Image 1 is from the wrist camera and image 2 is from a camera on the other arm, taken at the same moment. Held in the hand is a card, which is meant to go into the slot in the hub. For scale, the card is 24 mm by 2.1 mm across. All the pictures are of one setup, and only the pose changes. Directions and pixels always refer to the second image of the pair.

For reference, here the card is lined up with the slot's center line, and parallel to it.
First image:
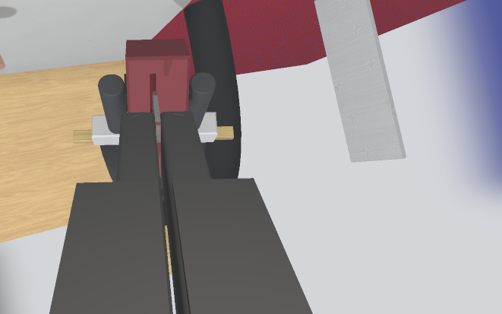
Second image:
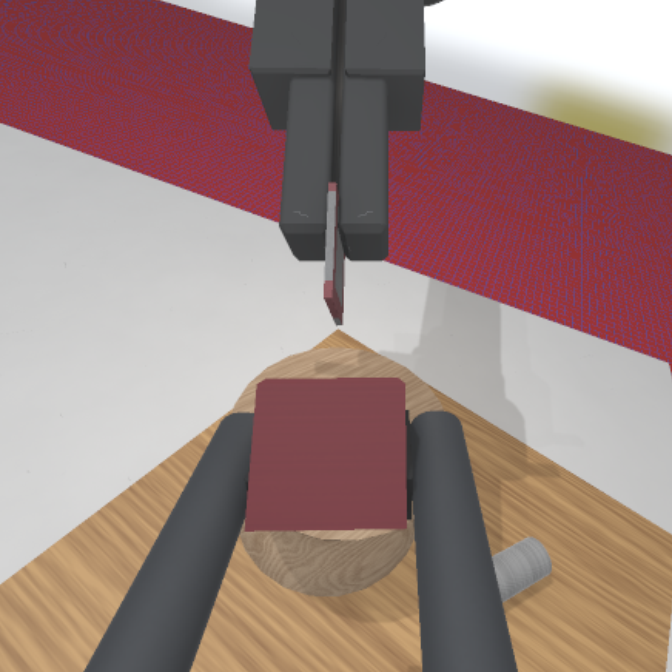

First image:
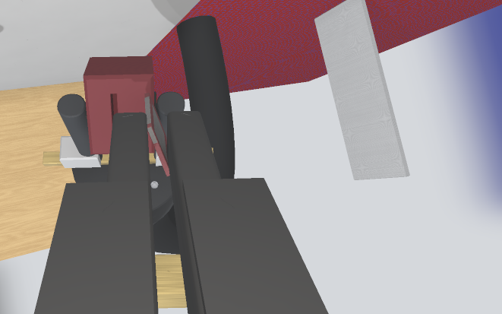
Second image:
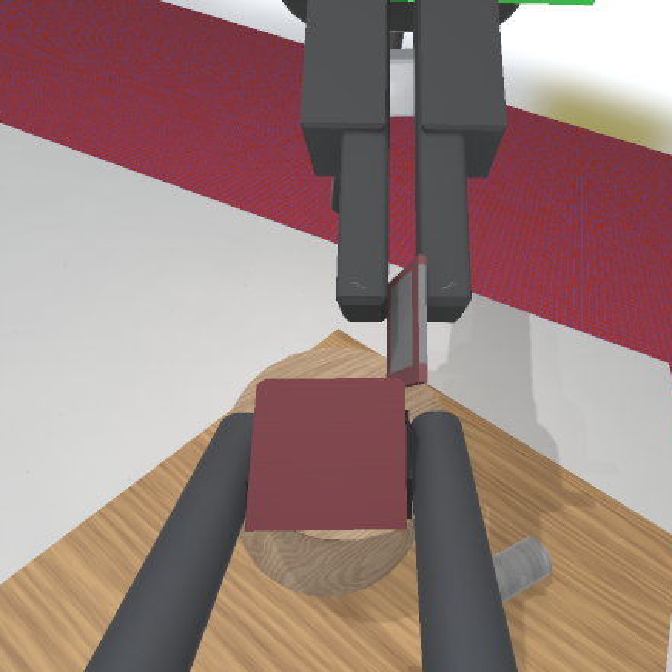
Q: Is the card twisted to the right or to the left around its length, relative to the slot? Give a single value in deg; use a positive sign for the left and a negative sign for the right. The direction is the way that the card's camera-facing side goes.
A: -19
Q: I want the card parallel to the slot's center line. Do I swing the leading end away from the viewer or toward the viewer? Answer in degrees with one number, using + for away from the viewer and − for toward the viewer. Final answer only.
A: -2
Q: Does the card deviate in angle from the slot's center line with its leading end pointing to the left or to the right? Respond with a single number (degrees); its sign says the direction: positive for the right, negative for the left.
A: 0
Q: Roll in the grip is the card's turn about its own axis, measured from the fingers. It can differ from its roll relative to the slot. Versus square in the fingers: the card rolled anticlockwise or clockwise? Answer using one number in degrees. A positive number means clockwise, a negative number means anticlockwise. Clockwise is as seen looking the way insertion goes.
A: -19

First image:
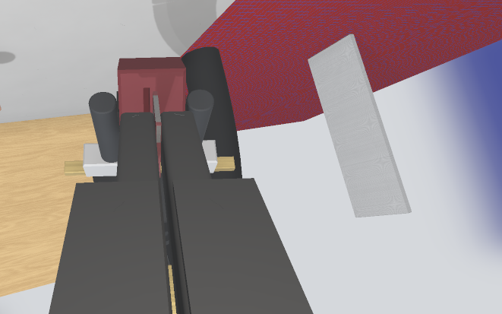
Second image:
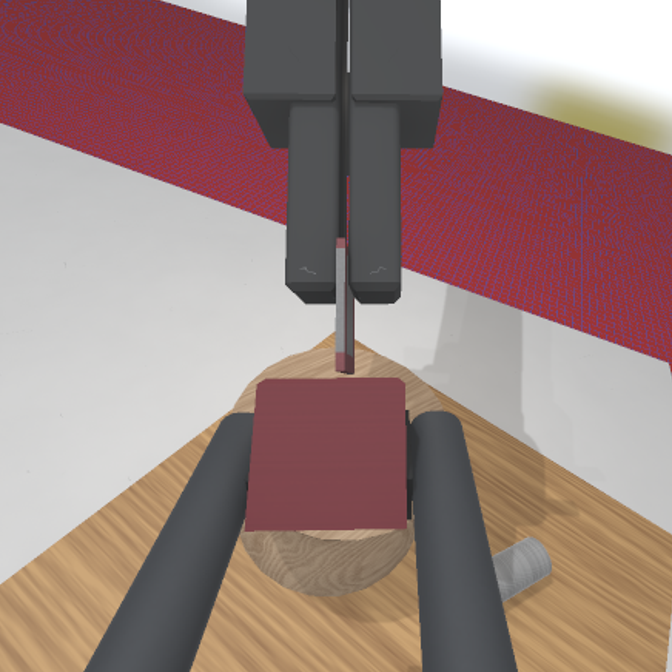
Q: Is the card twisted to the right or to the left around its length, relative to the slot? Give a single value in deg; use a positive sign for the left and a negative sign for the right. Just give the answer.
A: 1
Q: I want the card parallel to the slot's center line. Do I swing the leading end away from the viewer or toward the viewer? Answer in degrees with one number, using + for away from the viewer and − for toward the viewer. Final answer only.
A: -8
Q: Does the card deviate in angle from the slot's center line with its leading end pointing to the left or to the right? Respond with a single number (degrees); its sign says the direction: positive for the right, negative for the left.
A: 1
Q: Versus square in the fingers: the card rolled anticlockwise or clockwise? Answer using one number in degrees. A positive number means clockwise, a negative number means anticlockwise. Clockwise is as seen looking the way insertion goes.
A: 1

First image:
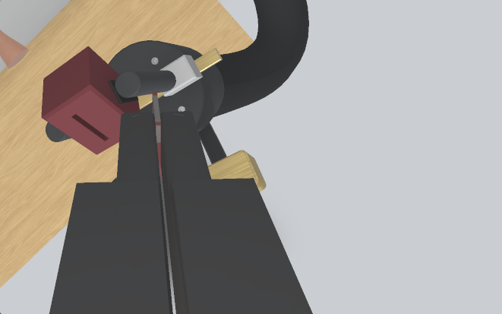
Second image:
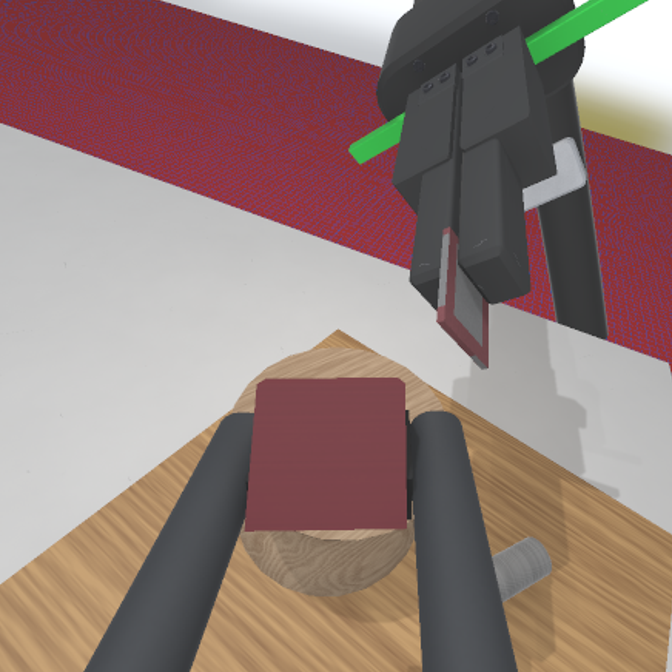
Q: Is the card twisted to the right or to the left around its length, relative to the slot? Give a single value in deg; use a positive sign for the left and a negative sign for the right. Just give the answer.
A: 36
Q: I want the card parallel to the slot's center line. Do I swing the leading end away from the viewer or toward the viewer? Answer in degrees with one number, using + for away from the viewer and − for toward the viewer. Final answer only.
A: 19
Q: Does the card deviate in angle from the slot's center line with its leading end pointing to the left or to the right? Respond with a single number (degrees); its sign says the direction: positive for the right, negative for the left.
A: -7
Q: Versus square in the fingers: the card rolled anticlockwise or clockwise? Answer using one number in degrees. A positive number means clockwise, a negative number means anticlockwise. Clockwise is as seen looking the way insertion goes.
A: 0

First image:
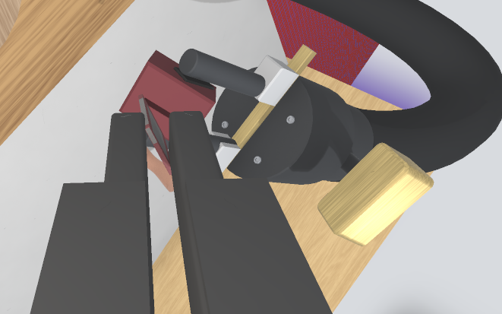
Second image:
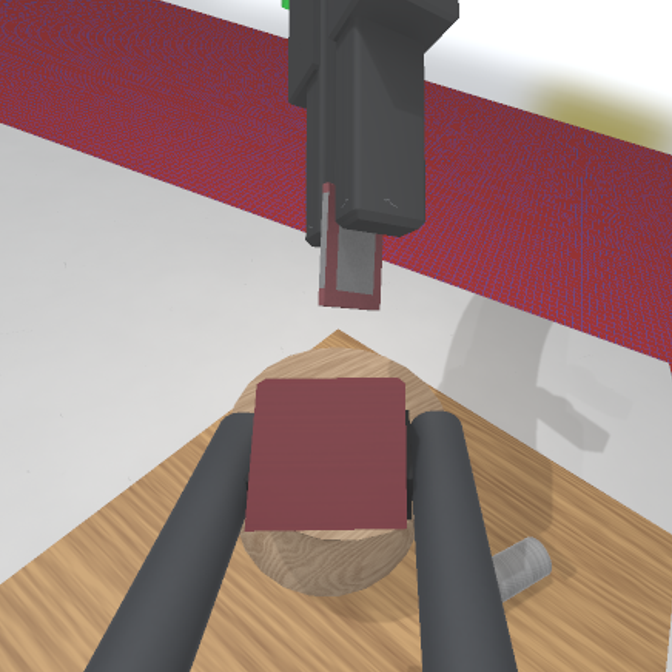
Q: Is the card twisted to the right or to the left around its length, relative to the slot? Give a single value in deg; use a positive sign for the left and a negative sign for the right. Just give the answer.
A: 35
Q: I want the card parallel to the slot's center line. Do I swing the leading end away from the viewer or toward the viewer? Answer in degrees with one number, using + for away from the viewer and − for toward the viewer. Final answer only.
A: -16
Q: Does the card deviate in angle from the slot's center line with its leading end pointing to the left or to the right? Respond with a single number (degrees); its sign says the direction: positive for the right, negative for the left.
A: -1
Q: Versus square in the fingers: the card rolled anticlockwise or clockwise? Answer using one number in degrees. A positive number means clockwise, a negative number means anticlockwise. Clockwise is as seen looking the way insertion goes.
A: -24

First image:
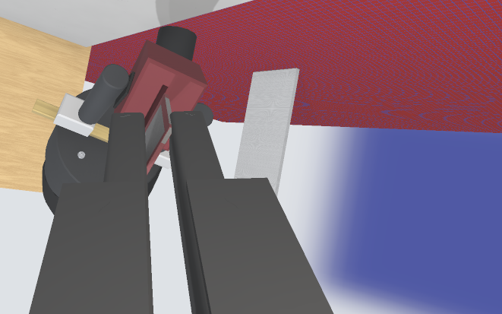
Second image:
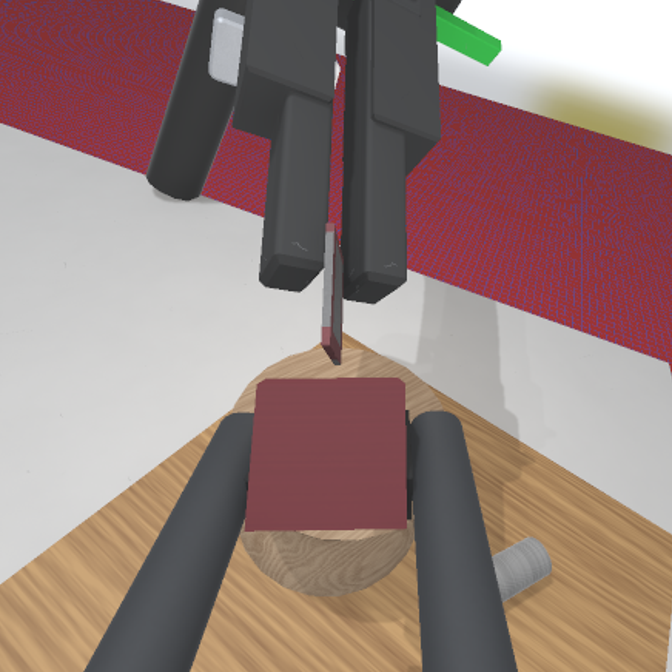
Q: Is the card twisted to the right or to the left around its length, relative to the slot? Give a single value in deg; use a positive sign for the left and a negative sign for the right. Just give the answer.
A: 0
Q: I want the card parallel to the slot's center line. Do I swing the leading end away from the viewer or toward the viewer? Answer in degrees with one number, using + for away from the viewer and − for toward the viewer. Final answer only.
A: 0
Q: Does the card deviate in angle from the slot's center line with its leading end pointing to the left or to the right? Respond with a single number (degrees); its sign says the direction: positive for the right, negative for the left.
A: 0
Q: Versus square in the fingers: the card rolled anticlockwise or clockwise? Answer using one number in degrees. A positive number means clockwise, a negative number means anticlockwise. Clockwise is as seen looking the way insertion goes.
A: 27
